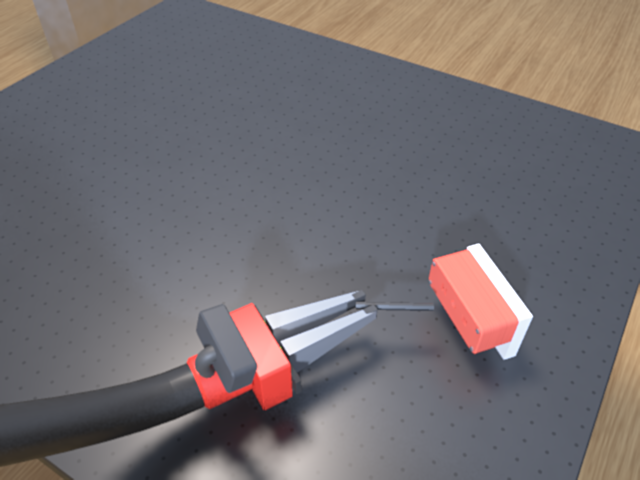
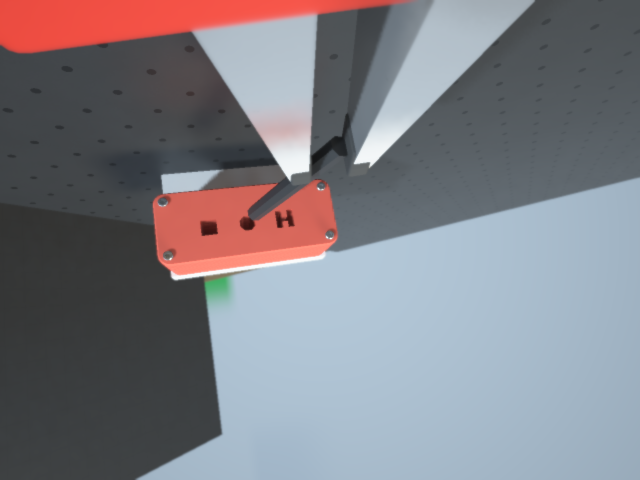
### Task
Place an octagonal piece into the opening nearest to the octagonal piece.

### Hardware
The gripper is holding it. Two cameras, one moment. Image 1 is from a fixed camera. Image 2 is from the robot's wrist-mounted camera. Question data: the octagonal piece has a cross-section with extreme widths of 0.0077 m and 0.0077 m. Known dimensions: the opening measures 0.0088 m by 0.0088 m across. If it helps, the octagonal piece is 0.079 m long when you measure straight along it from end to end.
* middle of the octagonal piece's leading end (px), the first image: (433, 307)
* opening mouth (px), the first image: (453, 304)
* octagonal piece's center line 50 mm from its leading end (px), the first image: (384, 306)
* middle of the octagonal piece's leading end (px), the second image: (254, 213)
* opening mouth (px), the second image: (247, 222)
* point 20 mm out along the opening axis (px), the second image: (248, 213)
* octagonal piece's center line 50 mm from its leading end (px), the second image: (301, 176)
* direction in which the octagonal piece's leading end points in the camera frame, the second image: [-0.53, 0.25, 0.81]
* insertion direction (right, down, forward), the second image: [-0.19, 0.22, 0.96]
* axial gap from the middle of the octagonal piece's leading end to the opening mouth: 0.0220 m
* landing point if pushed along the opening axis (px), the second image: (253, 224)
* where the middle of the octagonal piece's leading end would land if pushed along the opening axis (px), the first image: (452, 301)

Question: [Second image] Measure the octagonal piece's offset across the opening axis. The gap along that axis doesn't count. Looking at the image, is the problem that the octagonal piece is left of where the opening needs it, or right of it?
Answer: It's right of it.

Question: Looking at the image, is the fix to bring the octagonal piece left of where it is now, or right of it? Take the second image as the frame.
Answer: The fix is to bring it left.

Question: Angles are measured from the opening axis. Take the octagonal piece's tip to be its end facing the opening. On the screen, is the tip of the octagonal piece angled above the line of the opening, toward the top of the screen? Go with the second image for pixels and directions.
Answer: No

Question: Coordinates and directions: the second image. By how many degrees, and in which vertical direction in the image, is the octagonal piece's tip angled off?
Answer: 4° down

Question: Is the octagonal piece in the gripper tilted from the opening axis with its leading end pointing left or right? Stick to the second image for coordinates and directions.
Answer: left

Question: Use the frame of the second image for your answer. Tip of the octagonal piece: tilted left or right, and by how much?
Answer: Left by 21°

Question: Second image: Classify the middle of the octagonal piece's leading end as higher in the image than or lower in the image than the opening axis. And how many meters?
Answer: lower, 0.0004 m

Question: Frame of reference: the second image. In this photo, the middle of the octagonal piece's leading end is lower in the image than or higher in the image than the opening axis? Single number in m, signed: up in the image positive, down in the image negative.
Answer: -0.0004

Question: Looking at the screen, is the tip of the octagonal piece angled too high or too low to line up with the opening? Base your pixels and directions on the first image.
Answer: Too low
